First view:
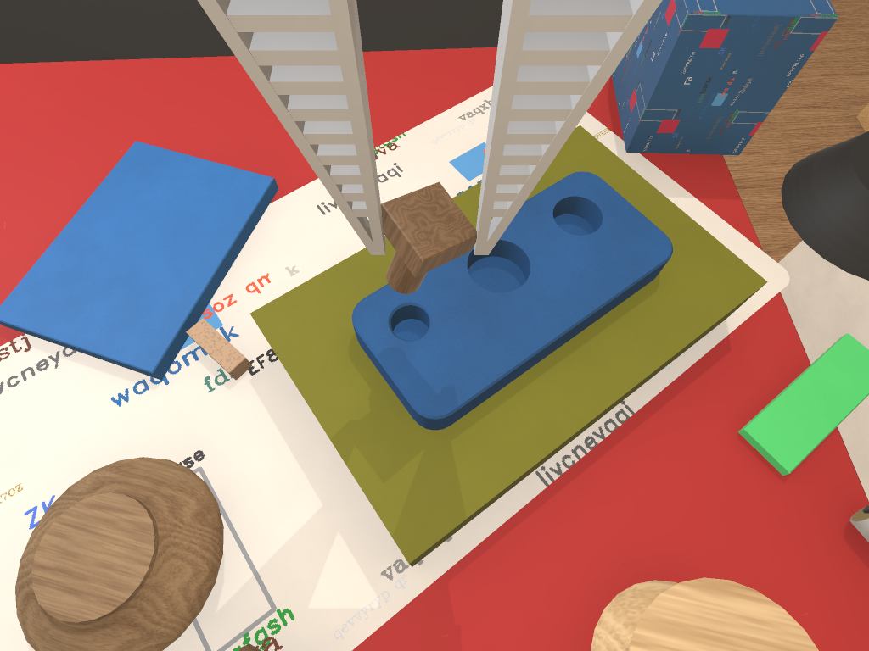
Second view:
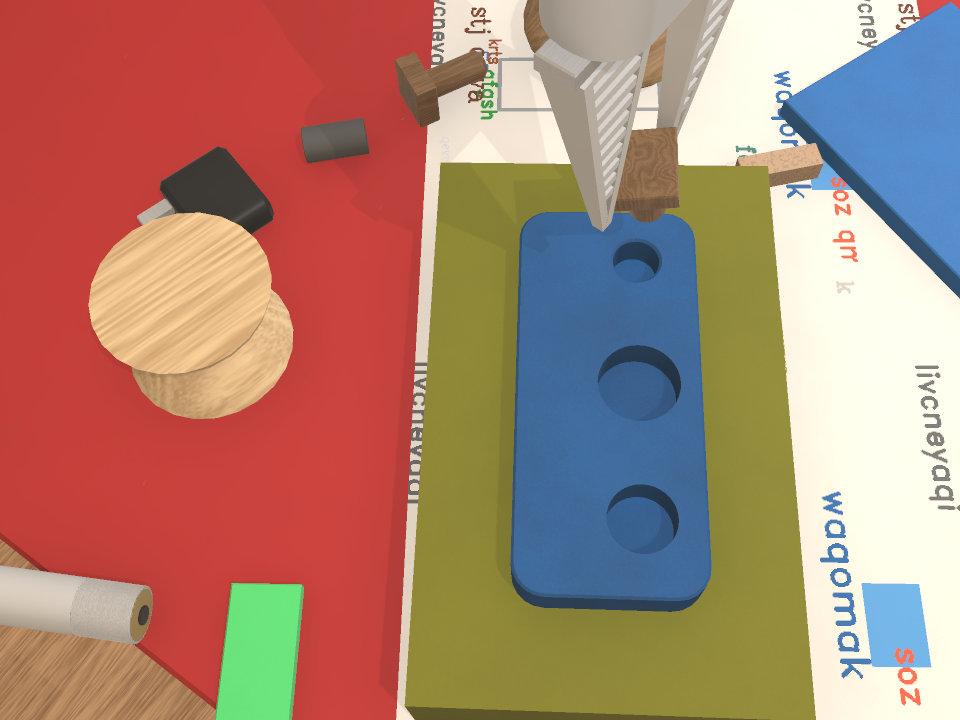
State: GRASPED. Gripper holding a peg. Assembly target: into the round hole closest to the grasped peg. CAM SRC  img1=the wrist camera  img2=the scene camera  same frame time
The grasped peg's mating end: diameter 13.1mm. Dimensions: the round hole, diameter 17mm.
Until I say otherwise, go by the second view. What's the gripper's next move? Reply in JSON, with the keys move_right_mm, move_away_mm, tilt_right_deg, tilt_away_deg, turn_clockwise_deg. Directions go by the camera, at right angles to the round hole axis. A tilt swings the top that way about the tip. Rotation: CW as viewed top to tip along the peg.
{"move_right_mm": -0.4, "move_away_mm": -1.7, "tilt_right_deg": 7, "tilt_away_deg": 15, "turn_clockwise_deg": 0}
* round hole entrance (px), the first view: [410, 321]
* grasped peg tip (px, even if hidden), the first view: [402, 280]
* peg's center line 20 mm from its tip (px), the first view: [416, 251]
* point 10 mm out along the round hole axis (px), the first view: [409, 310]
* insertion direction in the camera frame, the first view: [0.00, 0.46, 0.89]
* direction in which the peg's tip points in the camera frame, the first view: [-0.28, 0.43, 0.86]
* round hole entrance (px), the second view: [636, 260]
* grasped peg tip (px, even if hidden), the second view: [647, 206]
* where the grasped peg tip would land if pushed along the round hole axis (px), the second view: [638, 256]
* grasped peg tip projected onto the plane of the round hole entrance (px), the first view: [406, 322]

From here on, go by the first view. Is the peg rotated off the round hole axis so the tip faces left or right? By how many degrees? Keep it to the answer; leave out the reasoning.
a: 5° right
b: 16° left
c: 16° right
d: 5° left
b
